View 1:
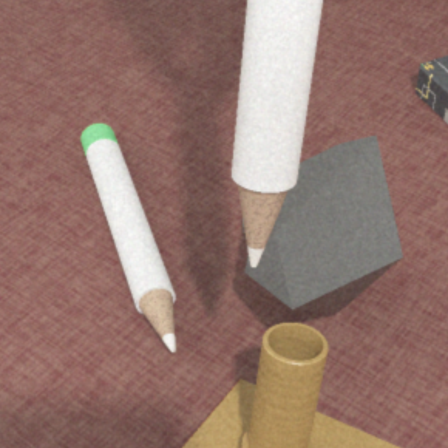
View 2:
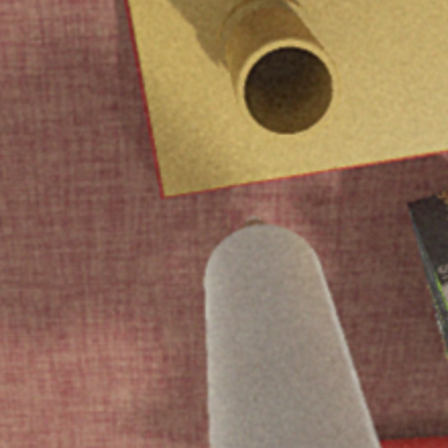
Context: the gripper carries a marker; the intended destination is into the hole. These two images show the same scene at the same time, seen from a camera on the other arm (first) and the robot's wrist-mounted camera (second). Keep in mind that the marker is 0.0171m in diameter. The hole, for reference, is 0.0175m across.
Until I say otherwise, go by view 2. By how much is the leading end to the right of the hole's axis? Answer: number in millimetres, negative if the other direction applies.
-8.4

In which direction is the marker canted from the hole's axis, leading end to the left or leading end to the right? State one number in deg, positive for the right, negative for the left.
1

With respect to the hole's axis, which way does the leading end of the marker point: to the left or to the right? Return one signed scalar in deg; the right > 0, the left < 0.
1

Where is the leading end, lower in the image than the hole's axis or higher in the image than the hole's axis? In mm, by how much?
16.0 mm lower

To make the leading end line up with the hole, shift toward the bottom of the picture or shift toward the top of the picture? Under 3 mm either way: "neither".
Up
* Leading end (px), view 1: (253, 265)
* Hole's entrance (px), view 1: (295, 342)
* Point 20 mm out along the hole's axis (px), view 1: (304, 290)
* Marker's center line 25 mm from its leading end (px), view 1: (263, 186)
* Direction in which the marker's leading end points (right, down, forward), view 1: [-0.09, 0.82, 0.57]
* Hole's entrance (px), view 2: (288, 90)
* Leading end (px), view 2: (252, 220)
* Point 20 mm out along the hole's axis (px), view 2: (299, 113)
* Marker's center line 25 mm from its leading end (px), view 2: (262, 273)
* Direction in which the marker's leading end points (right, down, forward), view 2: [0.04, -0.32, 0.95]
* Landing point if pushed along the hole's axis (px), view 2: (242, 169)
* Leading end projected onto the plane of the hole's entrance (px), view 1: (242, 353)
